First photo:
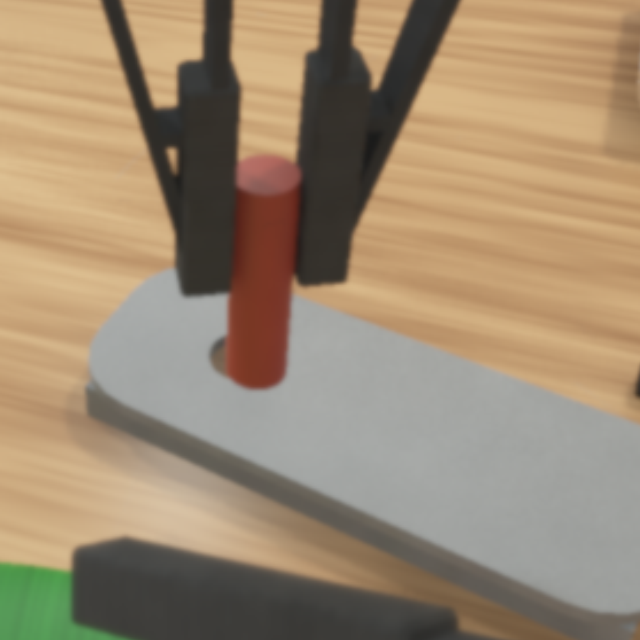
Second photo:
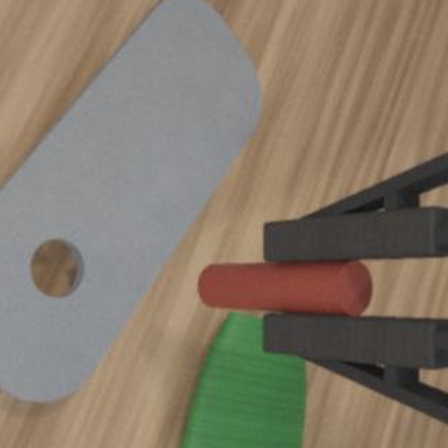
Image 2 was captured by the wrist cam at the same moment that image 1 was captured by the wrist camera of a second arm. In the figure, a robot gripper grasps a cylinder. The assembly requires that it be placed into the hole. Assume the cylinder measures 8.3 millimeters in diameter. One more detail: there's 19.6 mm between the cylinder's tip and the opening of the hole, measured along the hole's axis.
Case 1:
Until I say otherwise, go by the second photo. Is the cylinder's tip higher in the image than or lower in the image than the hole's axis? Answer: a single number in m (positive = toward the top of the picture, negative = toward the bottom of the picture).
-0.0028

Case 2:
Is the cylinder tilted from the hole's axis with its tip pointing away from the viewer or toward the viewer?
Away

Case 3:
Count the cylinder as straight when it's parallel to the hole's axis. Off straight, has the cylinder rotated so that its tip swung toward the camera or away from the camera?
Away from the camera

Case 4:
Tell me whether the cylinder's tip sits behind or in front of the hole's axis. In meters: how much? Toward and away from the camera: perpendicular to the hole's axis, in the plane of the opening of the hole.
0.0212 m behind

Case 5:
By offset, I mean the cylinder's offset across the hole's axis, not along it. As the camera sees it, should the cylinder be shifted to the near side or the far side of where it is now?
the near side
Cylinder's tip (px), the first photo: (256,368)
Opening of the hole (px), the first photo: (243,356)
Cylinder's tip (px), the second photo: (215,286)
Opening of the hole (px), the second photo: (58,268)
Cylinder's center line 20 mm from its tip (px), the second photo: (293,287)
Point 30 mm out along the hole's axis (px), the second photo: (155,268)
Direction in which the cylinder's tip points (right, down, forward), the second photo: [-0.66, -0.01, 0.75]
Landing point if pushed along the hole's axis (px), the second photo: (152,284)
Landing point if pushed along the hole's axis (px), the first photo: (251,461)
